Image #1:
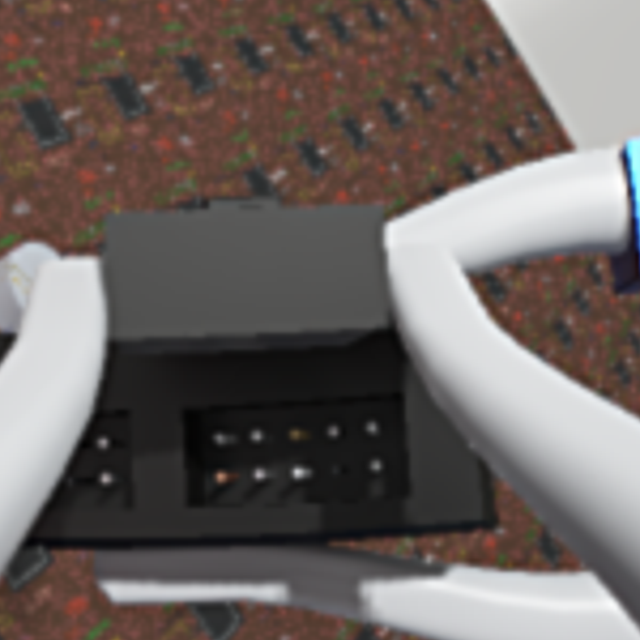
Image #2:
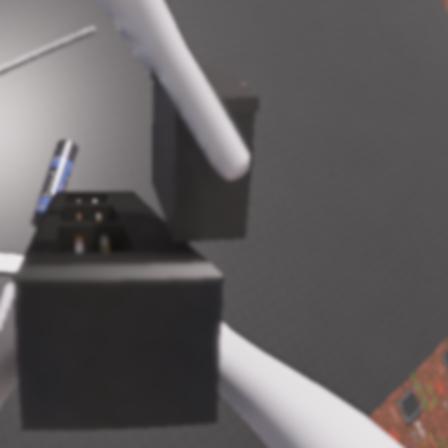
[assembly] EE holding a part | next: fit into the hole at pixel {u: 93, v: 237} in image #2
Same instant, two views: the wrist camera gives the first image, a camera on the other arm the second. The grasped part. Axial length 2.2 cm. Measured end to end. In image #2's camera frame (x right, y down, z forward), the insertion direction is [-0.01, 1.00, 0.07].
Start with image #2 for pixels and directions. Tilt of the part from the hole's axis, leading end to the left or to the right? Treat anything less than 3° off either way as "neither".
neither
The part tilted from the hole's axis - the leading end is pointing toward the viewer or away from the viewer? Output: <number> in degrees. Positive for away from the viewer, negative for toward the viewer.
17
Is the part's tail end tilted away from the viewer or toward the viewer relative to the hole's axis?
toward
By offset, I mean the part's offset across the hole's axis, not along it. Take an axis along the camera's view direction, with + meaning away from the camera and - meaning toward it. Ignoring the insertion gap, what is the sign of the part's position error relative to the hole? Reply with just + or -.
+
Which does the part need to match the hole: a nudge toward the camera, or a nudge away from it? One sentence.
It needs a nudge toward the camera.
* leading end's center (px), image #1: [231, 299]
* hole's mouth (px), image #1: [294, 452]
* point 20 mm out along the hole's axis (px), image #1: [255, 448]
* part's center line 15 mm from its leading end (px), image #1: [242, 280]
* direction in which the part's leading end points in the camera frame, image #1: [-0.14, 0.34, 0.93]
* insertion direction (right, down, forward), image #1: [0.16, 0.36, 0.92]
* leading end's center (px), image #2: [193, 208]
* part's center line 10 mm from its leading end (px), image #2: [195, 150]
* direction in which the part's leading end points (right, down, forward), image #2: [-0.01, 0.94, 0.35]
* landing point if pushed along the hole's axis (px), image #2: [193, 230]
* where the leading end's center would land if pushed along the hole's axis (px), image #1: [238, 304]
